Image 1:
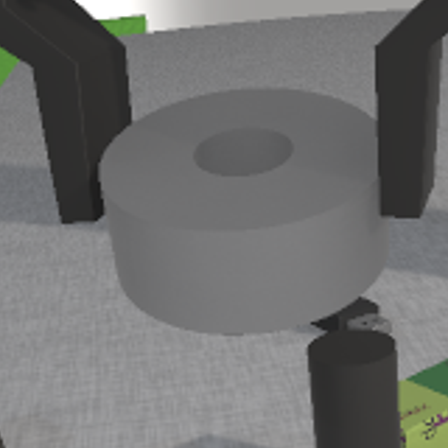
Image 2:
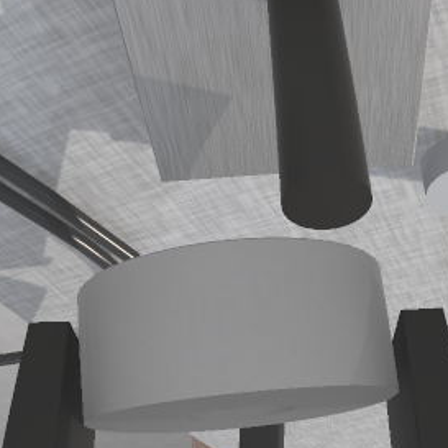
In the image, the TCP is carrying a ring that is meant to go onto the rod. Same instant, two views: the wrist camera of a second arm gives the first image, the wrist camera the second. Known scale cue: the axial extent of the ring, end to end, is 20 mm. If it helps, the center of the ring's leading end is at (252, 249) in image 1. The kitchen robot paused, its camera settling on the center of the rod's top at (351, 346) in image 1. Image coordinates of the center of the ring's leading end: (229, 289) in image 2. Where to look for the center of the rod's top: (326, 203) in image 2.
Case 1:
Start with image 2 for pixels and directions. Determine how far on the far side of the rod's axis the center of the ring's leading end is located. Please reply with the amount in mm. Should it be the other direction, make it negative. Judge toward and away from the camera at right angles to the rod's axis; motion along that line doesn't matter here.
-2.2
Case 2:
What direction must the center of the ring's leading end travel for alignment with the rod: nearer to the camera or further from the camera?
Further
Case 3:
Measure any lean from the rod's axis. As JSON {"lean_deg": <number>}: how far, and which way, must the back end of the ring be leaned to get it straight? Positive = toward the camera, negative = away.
{"lean_deg": 15.2}
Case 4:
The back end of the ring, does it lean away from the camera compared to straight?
Yes
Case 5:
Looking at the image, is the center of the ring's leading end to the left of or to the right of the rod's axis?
Left
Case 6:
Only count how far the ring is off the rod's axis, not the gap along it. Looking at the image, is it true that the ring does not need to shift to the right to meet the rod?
No
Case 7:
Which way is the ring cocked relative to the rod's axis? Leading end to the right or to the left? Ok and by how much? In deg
3.8° left
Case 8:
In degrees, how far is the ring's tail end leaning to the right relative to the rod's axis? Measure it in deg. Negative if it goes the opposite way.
3.8
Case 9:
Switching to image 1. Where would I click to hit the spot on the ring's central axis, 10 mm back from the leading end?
(247, 201)
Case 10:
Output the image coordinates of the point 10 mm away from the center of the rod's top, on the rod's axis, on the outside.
(348, 293)
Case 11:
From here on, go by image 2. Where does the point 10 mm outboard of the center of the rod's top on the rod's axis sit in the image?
(332, 251)
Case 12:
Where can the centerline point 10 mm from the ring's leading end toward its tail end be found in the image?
(235, 351)
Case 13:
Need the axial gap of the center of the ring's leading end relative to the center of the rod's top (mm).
17.5
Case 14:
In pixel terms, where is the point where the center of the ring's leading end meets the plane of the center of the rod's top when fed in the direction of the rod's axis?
(228, 201)
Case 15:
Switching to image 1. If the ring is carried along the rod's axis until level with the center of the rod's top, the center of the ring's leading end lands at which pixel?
(260, 341)
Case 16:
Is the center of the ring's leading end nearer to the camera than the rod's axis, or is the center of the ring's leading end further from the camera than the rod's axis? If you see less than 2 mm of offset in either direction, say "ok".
Further
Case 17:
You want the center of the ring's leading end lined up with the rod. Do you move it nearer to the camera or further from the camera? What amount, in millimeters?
5.6 mm nearer
